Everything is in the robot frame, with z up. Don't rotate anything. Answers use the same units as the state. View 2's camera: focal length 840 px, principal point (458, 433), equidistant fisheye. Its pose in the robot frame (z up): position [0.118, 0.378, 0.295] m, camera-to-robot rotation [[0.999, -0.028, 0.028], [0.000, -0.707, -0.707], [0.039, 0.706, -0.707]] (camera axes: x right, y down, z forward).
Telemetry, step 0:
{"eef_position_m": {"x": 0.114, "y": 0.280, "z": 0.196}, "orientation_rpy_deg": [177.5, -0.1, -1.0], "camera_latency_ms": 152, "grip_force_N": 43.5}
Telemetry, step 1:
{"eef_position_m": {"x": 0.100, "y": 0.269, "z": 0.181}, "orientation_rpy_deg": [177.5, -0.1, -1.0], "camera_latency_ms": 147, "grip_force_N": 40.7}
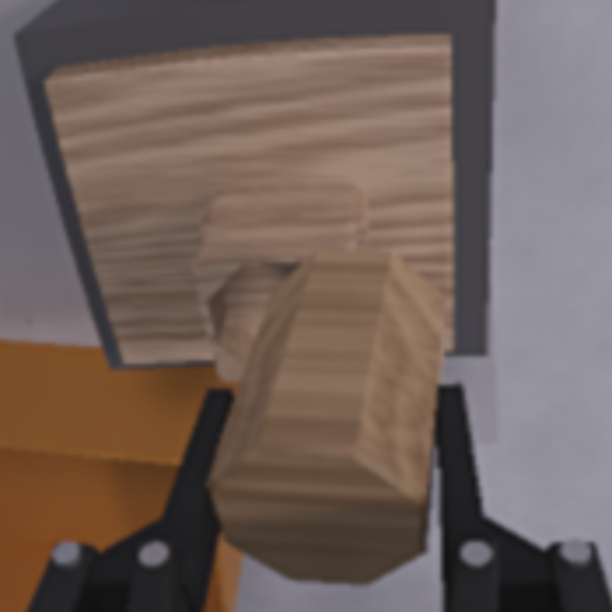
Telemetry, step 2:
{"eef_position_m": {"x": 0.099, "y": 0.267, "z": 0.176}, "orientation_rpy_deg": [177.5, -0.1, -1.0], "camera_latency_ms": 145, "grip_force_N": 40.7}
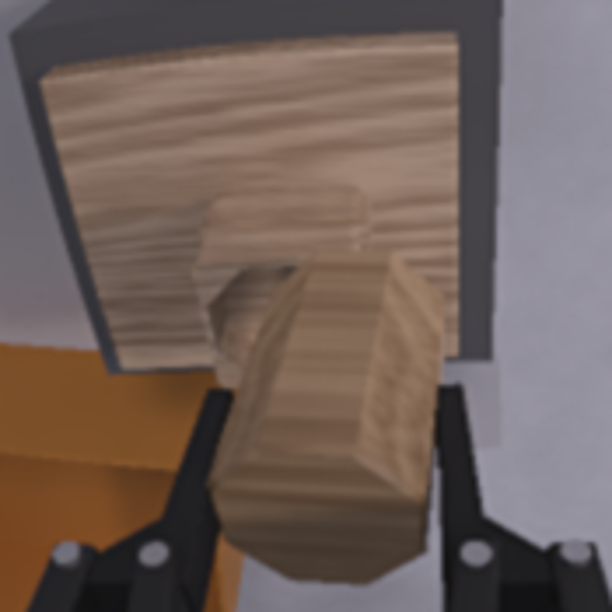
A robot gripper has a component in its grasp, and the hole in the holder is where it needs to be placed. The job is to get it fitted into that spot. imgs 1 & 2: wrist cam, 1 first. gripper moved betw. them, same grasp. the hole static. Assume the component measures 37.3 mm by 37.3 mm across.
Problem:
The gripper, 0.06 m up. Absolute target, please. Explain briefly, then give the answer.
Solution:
Now at {"x": 0.099, "y": 0.267, "z": 0.176}
Move by {"x": 0.000, "y": 0.000, "z": 0.060}
x: 0.099 + 0.000 = 0.099
y: 0.267 + 0.000 = 0.267
z: 0.176 + 0.060 = 0.236
So: {"x": 0.099, "y": 0.267, "z": 0.236}
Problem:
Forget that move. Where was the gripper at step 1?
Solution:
{"x": 0.100, "y": 0.269, "z": 0.181}
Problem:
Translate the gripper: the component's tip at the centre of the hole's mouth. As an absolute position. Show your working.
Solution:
Now at {"x": 0.099, "y": 0.267, "z": 0.176}
Move by {"x": -0.023, "y": -0.021, "z": -0.025}
x: 0.099 - 0.023 = 0.076
y: 0.267 - 0.021 = 0.246
z: 0.176 - 0.025 = 0.151
So: {"x": 0.076, "y": 0.246, "z": 0.151}
